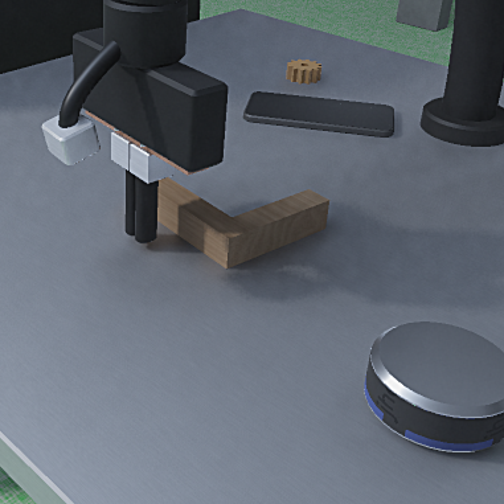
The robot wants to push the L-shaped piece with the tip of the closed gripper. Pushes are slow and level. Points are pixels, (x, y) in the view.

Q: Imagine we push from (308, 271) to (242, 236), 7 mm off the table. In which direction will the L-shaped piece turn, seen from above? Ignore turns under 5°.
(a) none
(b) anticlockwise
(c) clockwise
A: a
